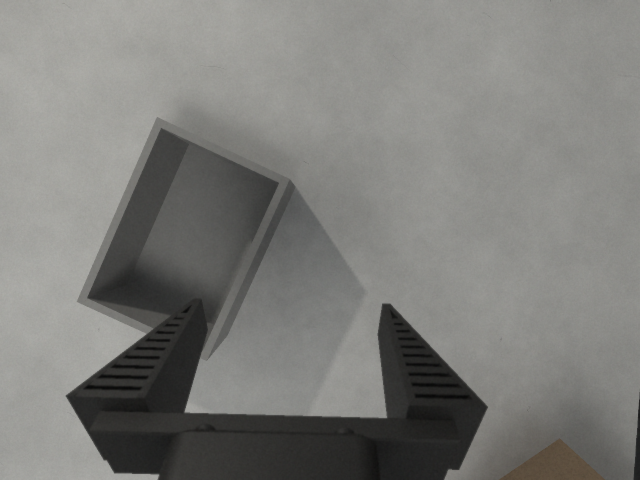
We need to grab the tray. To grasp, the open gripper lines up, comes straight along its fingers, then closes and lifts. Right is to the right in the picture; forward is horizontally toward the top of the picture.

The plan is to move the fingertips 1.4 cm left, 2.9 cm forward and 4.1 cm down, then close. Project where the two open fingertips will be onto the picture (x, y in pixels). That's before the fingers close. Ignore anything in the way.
(201, 234) and (337, 238)

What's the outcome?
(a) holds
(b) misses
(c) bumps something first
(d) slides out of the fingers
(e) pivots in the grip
b
